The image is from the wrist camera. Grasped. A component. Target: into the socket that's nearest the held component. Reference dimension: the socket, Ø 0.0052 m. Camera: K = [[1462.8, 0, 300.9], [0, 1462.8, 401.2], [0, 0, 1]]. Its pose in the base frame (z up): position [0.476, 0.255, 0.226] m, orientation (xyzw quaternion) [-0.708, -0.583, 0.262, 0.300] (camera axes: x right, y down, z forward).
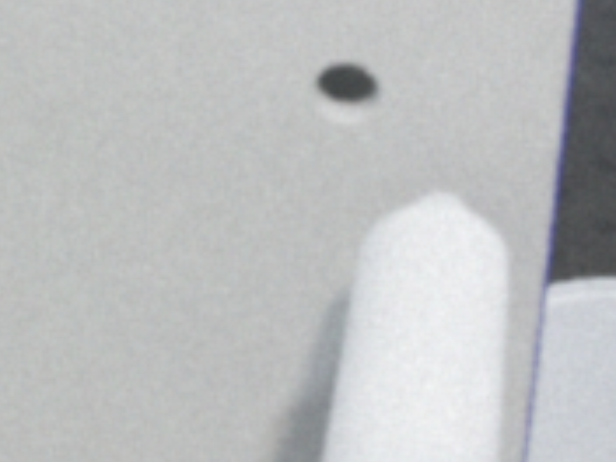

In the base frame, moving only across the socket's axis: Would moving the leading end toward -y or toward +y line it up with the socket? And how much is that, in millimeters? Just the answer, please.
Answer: 7.7 mm -y

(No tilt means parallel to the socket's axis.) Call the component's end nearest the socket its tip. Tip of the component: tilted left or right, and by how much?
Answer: Right by 4°

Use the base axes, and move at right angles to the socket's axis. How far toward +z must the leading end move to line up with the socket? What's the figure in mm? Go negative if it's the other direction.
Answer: 8.1

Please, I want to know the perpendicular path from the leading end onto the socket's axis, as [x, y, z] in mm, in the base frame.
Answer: [-2.0, -7.7, 8.1]

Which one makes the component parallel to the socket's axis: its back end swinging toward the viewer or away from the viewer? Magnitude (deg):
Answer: 0°

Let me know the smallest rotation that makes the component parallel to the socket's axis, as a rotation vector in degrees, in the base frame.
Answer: [0, 0, 4]

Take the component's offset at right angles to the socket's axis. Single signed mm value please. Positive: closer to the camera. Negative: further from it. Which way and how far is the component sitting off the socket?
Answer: -8.0

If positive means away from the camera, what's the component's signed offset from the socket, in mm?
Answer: +8.0 mm
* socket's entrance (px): (346, 92)
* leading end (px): (439, 213)
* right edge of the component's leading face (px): (464, 215)
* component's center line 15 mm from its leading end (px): (425, 331)
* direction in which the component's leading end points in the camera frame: [0.14, -0.68, 0.72]
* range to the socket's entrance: 12.2 cm
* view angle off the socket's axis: 31°
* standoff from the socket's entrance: 5.2 mm
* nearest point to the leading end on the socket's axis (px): (343, 127)
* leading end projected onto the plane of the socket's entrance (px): (439, 177)
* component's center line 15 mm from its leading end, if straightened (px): (440, 331)
